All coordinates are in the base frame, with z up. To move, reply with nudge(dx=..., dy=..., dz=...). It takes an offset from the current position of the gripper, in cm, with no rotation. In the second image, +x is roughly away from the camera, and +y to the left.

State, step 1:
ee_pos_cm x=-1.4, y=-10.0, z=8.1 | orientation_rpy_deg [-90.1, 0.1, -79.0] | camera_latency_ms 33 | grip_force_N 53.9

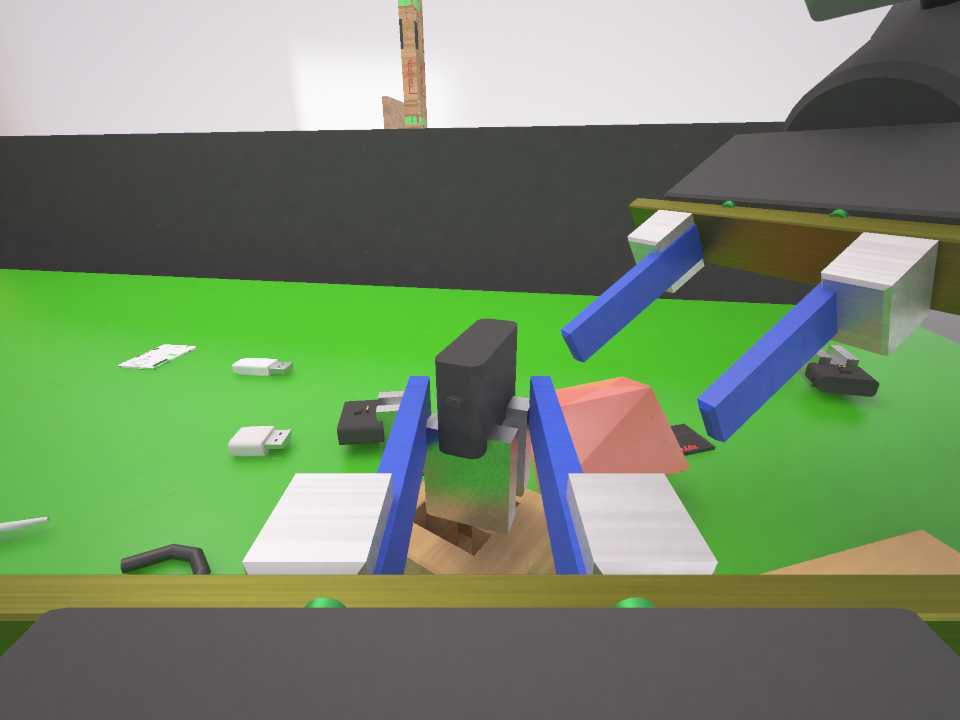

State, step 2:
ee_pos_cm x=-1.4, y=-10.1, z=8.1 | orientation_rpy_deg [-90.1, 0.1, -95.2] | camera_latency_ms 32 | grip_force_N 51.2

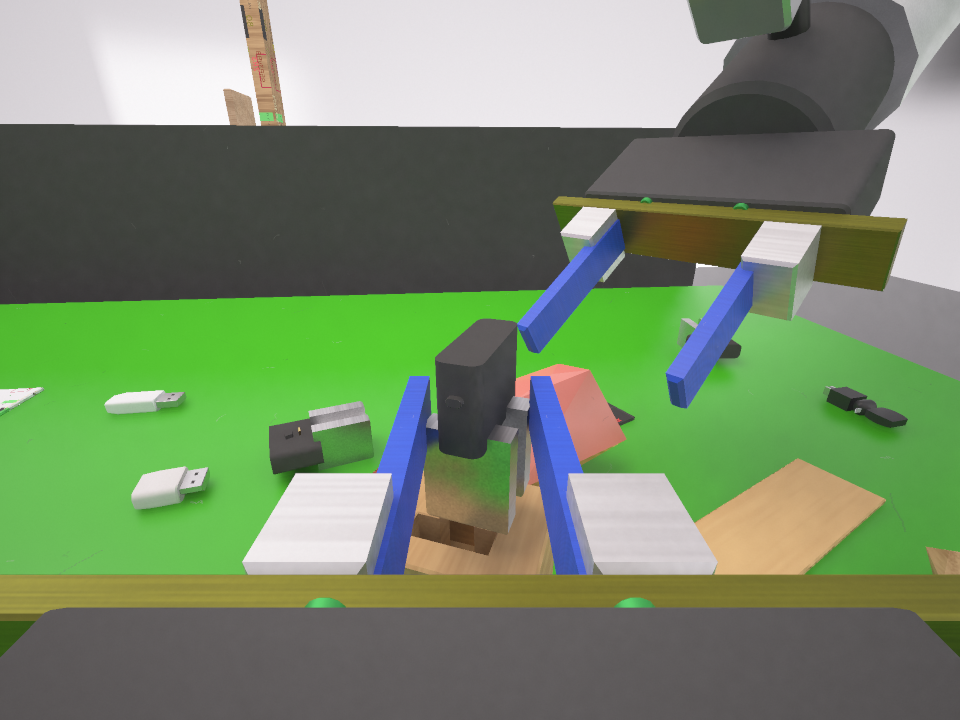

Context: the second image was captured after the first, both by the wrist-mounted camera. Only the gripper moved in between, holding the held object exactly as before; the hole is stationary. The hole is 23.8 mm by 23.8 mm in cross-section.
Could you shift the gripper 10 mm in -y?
nudge(dx=0.0, dy=-1.0, dz=0.0)
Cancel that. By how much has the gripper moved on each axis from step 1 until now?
x=0.0, y=-0.1, z=0.0
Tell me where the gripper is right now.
x=-1.4, y=-10.1, z=8.1
